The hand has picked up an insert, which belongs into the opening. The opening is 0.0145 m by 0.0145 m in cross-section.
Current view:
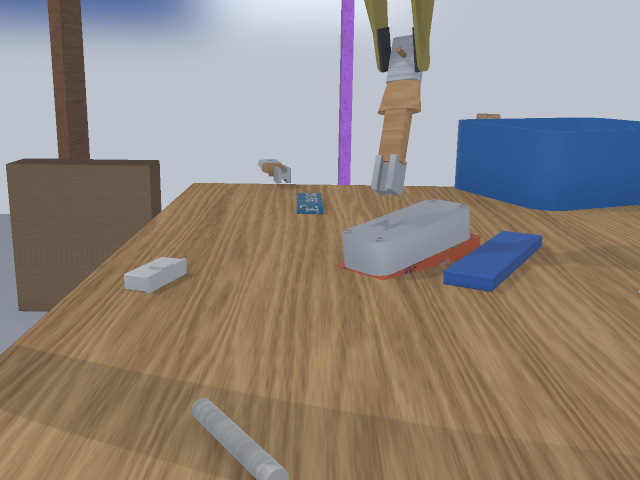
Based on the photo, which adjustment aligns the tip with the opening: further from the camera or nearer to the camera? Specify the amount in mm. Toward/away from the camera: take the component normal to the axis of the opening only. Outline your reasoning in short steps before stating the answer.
Tip at (386, 192), opening at (386, 224)
Gap along the axis ≈ 19.4 mm
Pushed straight in, it lands at (388, 222)
Its miss has a component of 1.9 px further from the camera
Scale that way ≈ 0.5 px/mm
Offset = 1.9 / 0.5 = 3.8 mm
Answer: 3.8 mm nearer
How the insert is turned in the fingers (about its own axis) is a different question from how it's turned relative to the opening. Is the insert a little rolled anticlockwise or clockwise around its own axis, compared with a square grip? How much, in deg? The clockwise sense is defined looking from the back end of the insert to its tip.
5° anticlockwise
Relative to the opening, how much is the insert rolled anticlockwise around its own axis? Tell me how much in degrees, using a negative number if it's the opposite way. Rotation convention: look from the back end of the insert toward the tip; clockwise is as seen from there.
+13
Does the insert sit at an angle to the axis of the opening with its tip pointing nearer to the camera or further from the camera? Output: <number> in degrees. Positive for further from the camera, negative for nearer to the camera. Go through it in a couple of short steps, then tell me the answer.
If it were straight, the insert would be seen about 75° from end-on
It's seen about 106° from end-on
Its back end leans 106 - 75 = 31° further from the camera, so its tip points nearer to the camera
Answer: -31
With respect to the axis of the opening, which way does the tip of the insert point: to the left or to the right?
left
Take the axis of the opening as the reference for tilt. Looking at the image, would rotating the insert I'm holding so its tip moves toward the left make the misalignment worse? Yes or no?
Yes
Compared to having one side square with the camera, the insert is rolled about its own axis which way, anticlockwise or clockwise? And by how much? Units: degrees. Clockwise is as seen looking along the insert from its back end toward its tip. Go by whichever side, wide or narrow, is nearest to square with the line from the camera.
30° clockwise
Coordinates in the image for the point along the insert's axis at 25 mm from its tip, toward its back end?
(392, 153)
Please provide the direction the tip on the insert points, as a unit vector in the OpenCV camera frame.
[-0.17, 0.97, -0.19]
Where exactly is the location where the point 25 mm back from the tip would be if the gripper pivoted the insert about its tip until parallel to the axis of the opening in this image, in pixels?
(383, 151)
